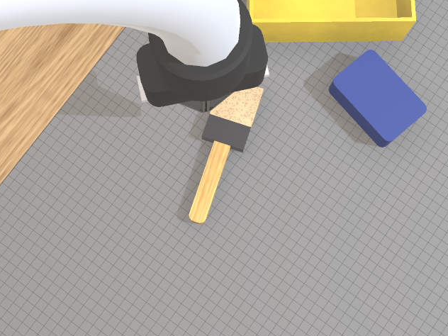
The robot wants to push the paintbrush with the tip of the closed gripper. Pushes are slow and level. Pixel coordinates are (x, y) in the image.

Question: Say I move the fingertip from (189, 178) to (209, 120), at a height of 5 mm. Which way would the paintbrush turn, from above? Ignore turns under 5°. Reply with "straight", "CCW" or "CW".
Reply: CW
